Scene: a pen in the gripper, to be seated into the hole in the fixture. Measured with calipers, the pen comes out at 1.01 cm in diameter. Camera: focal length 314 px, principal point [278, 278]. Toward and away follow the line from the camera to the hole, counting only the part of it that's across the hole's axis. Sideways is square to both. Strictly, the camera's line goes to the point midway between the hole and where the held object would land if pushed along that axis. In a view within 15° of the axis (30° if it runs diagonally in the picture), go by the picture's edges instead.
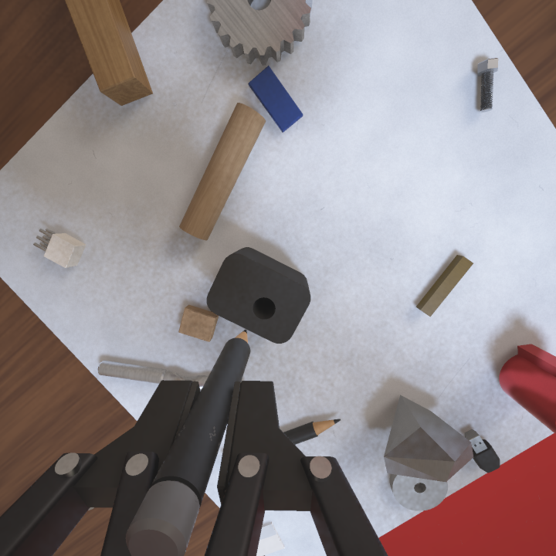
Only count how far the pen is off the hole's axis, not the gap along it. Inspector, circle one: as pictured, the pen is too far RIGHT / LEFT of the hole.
Left
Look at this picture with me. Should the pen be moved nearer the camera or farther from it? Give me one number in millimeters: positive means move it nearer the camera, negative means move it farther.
+2.0 mm
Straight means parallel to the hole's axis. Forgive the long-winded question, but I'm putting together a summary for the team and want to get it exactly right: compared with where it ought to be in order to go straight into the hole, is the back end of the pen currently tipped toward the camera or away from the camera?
Away
